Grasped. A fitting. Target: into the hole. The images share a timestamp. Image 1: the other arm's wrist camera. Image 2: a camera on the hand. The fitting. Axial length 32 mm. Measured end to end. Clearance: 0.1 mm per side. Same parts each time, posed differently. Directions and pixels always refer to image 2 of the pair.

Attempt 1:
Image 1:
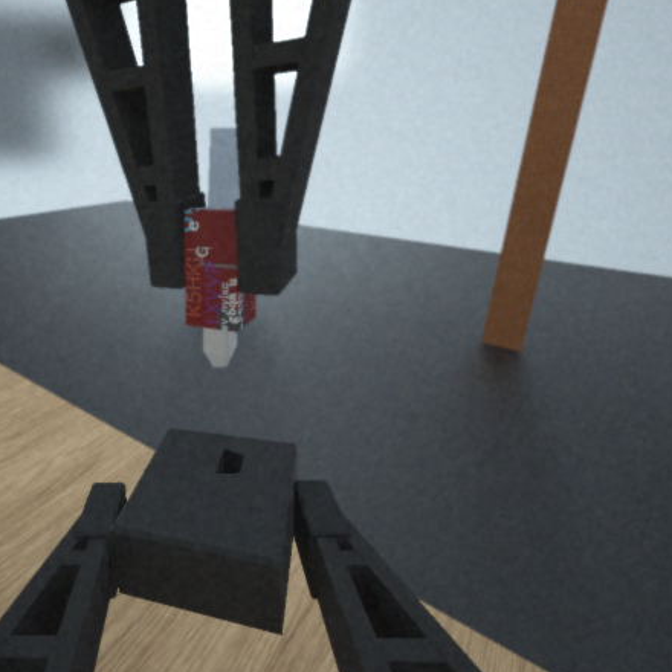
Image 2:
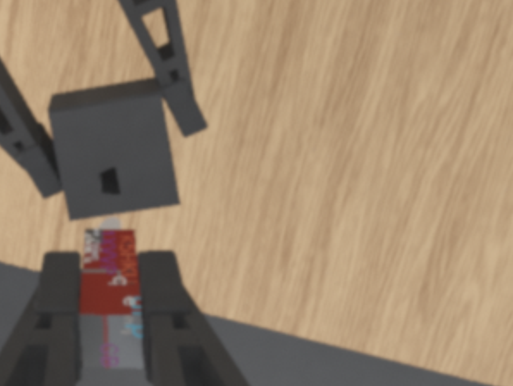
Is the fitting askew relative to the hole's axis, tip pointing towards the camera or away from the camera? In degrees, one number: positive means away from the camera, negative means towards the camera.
-7
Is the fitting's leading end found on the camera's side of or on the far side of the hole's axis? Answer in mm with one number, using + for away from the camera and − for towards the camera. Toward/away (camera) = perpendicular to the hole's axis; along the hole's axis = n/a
-1.9
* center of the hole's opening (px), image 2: [109, 182]
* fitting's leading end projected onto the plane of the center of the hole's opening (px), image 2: [108, 175]

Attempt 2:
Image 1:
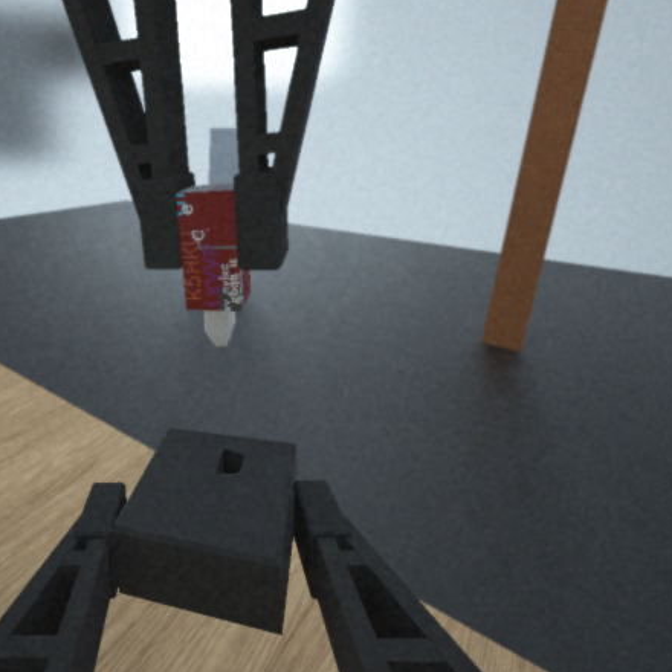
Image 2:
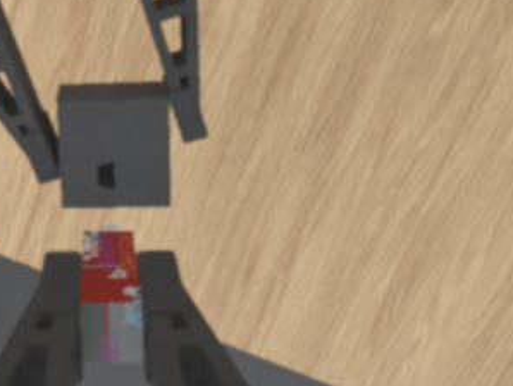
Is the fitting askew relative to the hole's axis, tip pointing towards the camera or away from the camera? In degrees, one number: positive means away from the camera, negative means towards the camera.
0
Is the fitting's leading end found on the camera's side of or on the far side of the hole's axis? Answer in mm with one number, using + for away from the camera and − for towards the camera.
0.0
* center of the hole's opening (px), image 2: [106, 175]
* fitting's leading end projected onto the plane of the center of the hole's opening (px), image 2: [106, 175]

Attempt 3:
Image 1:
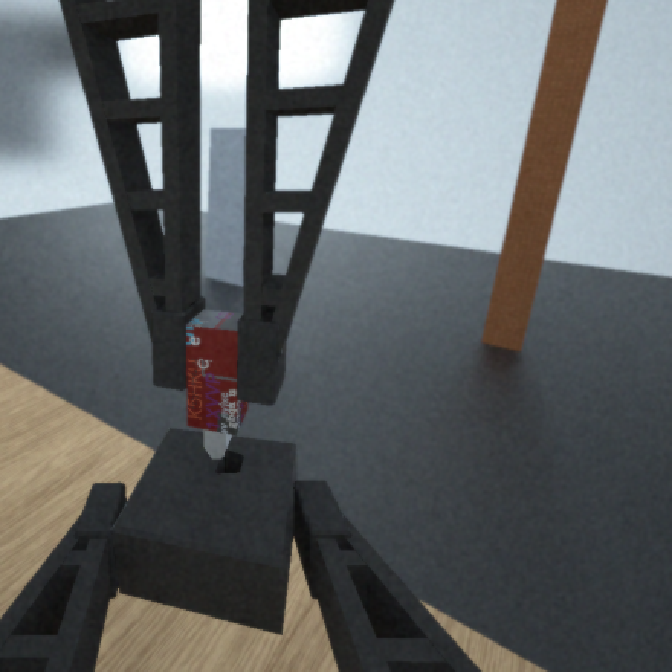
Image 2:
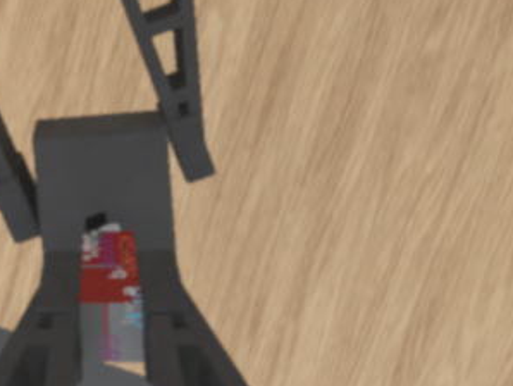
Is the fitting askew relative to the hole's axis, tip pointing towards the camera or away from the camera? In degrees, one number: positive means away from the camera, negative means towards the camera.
-4
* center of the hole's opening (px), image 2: [96, 229]
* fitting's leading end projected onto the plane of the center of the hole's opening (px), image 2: [107, 228]

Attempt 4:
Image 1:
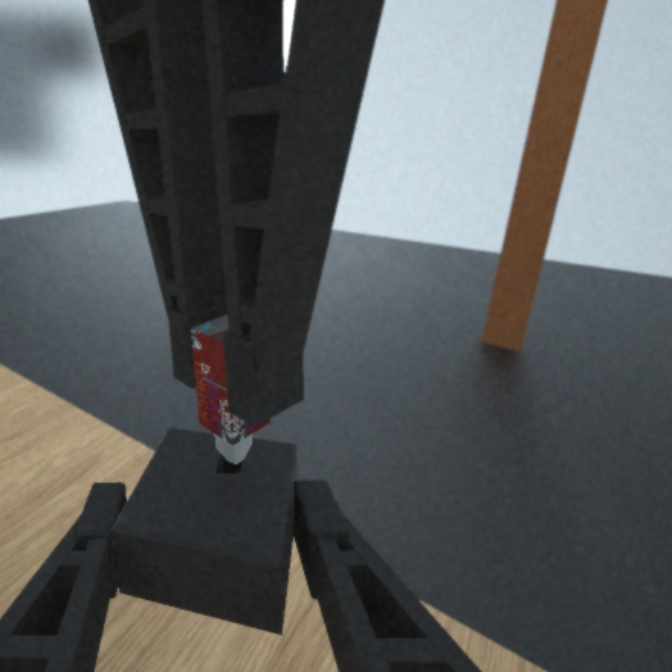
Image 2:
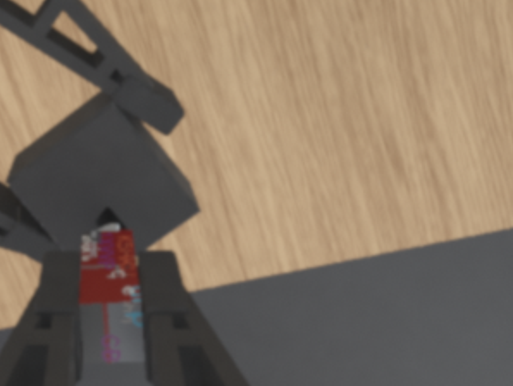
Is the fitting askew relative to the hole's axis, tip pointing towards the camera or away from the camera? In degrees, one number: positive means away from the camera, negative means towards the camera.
0
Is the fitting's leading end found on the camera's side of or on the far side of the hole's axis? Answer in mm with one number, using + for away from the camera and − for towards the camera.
1.3
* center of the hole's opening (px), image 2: [110, 225]
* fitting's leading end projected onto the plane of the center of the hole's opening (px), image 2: [108, 230]

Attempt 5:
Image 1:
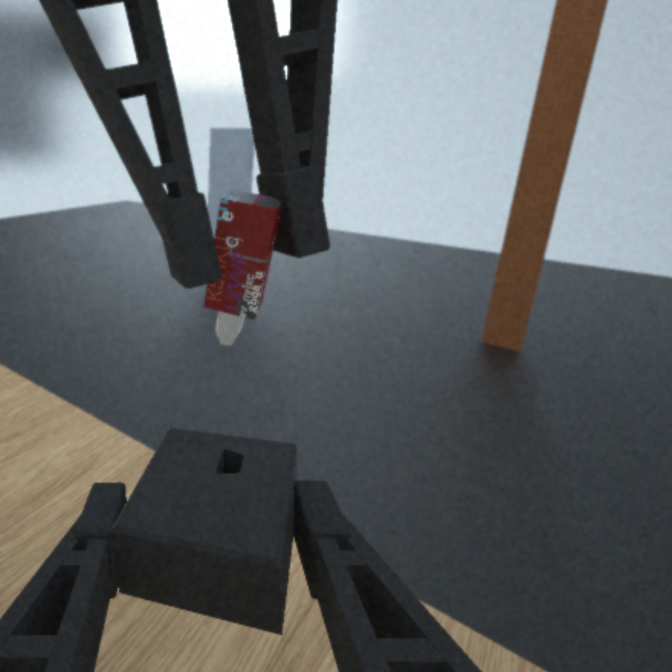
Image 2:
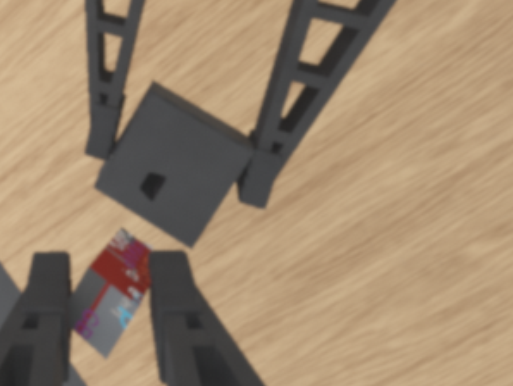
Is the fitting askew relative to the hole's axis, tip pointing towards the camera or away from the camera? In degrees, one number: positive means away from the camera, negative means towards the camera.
7
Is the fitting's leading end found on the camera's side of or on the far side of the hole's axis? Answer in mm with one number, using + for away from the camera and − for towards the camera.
5.0
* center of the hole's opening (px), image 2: [152, 184]
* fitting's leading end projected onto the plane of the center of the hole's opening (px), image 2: [143, 201]

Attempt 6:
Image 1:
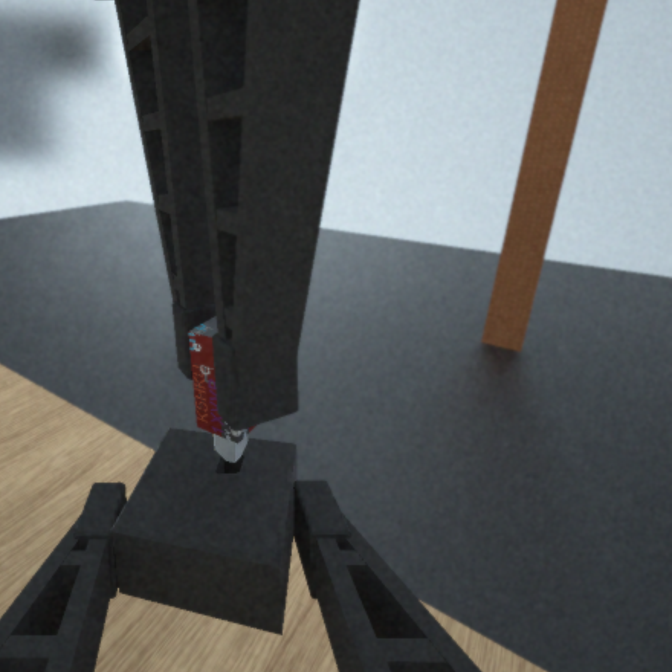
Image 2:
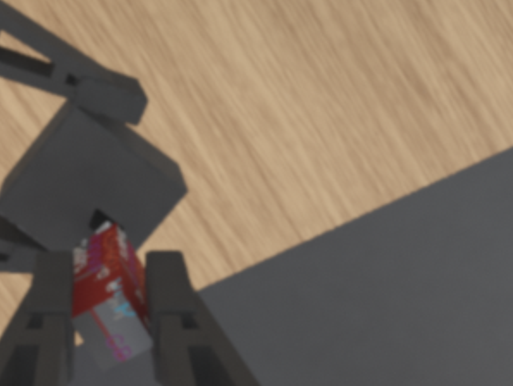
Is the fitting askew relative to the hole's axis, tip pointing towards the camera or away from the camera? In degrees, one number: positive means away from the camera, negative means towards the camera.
0
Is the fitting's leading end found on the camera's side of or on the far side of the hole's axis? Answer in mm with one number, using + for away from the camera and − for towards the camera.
1.3
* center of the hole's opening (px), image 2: [104, 226]
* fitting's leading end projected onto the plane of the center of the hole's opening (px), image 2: [108, 231]
